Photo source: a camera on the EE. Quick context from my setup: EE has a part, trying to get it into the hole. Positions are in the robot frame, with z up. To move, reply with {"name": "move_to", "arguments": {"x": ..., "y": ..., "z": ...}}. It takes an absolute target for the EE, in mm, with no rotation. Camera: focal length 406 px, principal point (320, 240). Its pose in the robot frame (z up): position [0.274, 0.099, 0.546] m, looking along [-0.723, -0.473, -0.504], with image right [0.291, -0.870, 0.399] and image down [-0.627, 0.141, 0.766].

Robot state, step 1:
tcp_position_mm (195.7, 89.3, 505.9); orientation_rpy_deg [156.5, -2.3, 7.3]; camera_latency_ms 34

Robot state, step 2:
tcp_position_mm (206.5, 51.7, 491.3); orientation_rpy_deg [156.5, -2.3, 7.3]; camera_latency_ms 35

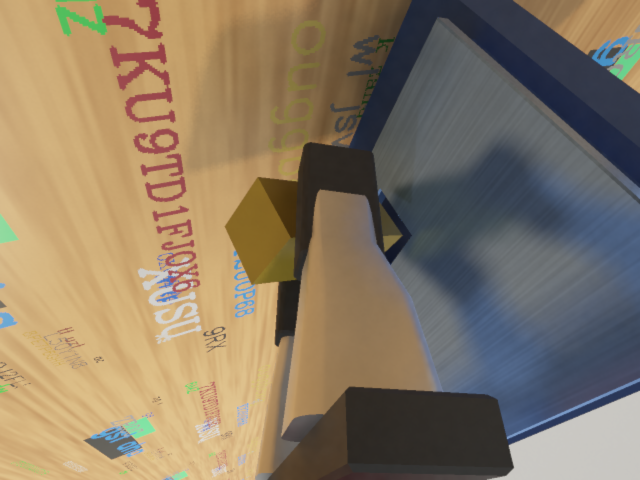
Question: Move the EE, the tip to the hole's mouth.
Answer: {"name": "move_to", "arguments": {"x": 205.1, "y": 46.0, "z": 491.3}}
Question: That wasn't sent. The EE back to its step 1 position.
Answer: {"name": "move_to", "arguments": {"x": 195.7, "y": 89.3, "z": 505.9}}
